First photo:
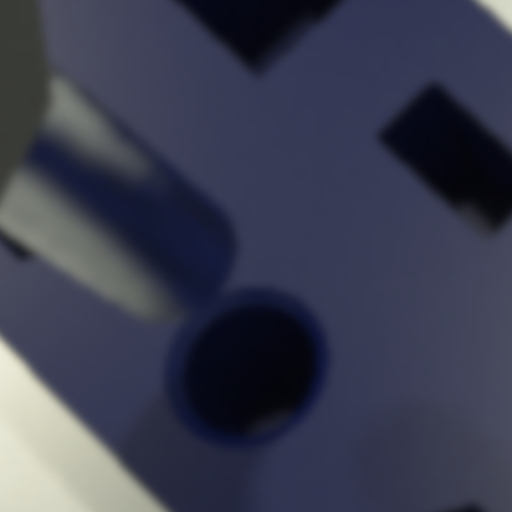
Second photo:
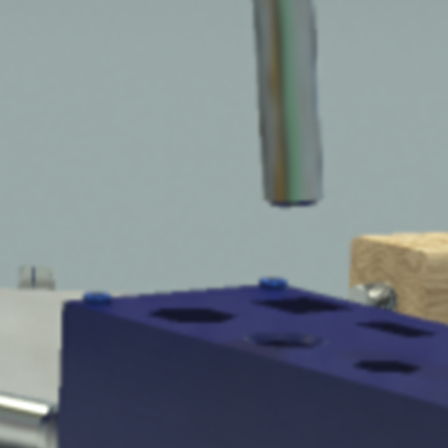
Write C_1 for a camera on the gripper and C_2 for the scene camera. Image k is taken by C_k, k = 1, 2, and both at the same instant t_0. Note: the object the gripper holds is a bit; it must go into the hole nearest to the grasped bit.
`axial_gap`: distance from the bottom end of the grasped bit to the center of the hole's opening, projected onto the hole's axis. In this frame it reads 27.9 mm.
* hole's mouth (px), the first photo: (246, 366)
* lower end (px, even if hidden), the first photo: (176, 259)
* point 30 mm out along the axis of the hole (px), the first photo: (164, 285)
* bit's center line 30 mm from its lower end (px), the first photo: (39, 156)
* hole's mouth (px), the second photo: (285, 340)
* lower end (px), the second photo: (294, 204)
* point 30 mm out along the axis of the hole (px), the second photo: (292, 195)
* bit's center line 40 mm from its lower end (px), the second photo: (284, 10)
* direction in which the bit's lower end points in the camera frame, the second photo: [0.06, 1.00, 0.08]
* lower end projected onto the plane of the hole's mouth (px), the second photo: (288, 337)
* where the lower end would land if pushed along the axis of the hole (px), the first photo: (251, 336)

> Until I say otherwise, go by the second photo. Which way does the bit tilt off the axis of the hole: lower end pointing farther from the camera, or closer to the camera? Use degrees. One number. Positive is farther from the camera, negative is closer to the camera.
-1

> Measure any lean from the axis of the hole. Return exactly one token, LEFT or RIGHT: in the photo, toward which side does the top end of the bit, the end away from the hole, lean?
LEFT

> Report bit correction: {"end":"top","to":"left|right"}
{"end":"top","to":"right"}

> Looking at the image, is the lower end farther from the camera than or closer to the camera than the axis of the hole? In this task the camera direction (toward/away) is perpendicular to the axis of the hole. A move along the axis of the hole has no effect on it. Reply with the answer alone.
farther
